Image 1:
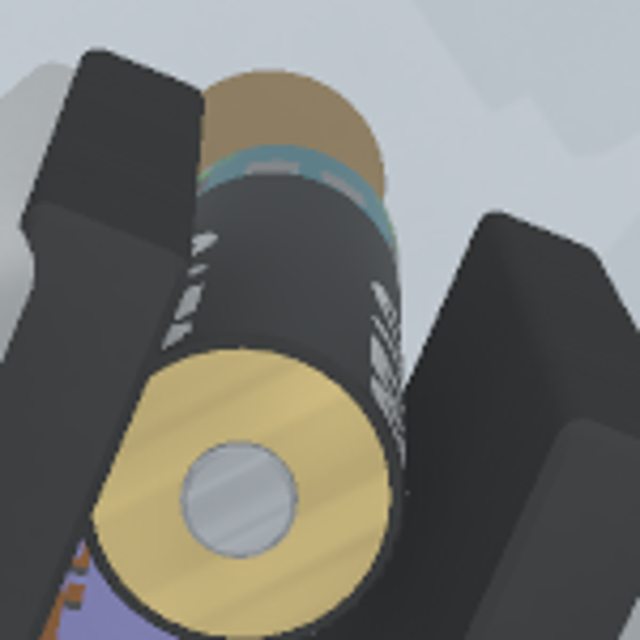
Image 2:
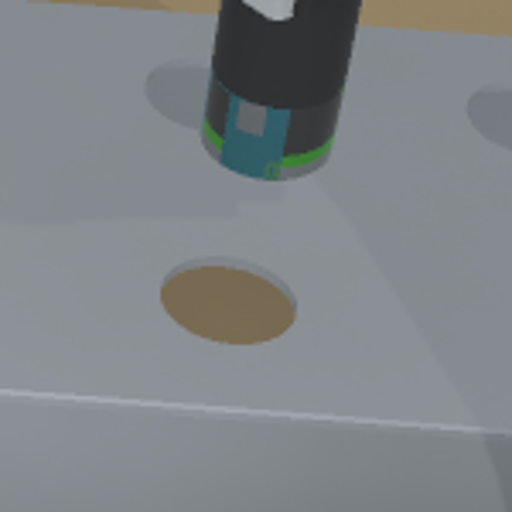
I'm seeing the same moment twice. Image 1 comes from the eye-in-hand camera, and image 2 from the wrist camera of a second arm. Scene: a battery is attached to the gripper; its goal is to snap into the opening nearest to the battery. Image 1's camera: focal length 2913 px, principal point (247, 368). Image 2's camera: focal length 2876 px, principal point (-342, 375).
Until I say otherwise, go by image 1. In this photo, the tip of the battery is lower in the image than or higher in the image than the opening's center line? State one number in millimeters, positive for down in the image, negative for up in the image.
0.2
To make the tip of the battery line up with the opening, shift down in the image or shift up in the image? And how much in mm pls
up, 0.2 mm
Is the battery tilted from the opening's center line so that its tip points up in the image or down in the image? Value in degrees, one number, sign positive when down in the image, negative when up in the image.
1.0
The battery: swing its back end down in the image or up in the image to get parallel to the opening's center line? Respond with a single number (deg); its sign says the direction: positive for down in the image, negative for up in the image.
1.0
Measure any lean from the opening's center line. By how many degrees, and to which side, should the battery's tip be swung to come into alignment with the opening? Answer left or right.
2.5 degrees, left
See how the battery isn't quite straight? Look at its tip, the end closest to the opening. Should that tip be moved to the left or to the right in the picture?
Left
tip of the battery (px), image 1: (279, 262)
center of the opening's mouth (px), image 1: (268, 186)
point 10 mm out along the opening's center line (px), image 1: (269, 216)
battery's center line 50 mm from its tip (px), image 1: (239, 495)
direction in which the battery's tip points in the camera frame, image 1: [0.04, -0.24, 0.97]
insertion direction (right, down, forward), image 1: [0.00, -0.25, 0.97]
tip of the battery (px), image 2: (265, 141)
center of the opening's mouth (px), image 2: (228, 299)
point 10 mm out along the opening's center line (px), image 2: (243, 231)
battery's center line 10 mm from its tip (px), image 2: (278, 68)
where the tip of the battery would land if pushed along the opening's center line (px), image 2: (231, 298)
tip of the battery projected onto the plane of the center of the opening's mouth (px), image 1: (275, 189)
